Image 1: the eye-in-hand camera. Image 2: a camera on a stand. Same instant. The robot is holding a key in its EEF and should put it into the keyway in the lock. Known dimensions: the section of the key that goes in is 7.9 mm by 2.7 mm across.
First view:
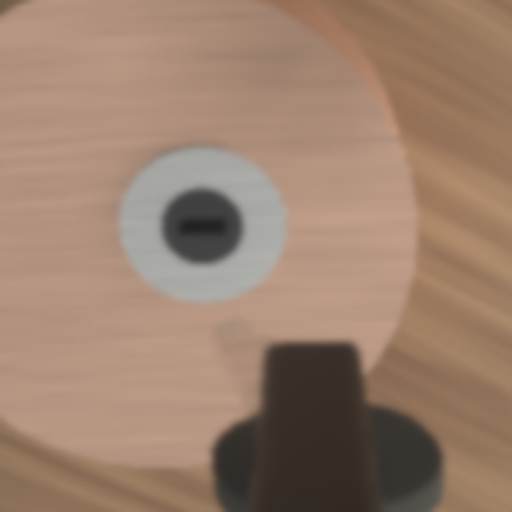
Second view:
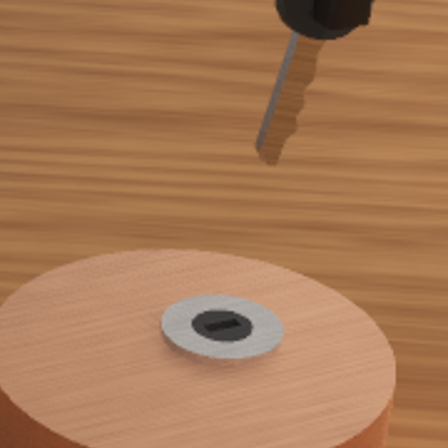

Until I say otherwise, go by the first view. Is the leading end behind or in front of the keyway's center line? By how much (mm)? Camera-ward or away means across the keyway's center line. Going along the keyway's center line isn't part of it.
1.9 mm in front
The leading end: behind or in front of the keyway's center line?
In front
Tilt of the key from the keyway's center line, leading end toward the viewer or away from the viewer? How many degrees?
7° away
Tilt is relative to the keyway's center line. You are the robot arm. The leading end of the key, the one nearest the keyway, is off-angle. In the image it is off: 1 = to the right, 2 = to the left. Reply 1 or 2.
2
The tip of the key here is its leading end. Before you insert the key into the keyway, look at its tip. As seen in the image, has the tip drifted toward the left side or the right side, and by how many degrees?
The left side, 15 degrees
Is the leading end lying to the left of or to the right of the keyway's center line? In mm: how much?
7.2 mm right
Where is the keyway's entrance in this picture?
(202, 226)
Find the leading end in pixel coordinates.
(235, 327)
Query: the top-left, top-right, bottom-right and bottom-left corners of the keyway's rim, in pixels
(176, 219), (226, 217), (227, 234), (177, 236)
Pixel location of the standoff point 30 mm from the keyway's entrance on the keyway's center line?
(185, 303)
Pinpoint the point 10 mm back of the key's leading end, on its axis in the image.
(253, 356)
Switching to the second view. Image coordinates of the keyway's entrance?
(222, 325)
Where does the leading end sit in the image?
(268, 163)
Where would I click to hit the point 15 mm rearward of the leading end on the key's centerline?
(290, 96)
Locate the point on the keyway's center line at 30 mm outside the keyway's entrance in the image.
(235, 206)
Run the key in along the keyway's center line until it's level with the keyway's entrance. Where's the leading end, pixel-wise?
(250, 318)
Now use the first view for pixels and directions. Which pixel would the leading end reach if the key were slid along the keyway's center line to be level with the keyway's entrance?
(247, 223)
